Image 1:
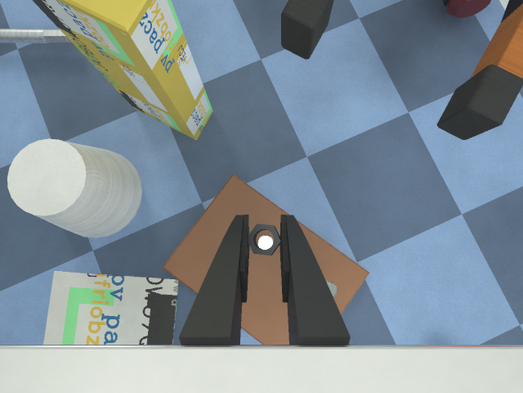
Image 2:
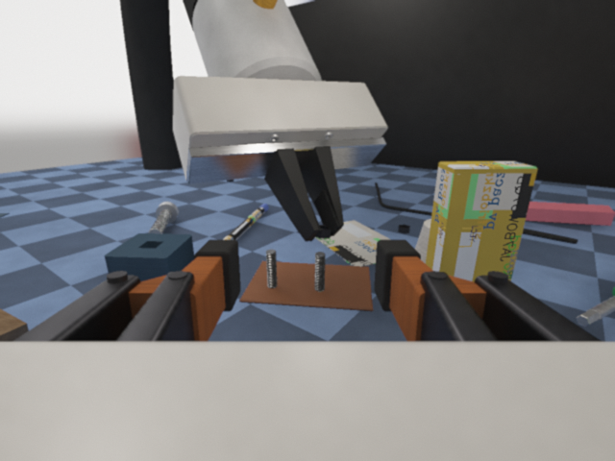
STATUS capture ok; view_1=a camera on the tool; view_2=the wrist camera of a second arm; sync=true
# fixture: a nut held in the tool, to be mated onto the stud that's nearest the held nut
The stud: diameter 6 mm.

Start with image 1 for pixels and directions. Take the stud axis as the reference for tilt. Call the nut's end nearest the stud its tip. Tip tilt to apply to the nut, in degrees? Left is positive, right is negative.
+7.9°

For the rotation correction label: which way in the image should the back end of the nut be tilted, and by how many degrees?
Right, 7.9°

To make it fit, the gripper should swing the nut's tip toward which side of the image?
Left

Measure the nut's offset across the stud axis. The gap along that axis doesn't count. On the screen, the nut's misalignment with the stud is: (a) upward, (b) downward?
(a) upward

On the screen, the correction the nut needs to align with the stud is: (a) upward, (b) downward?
(b) downward
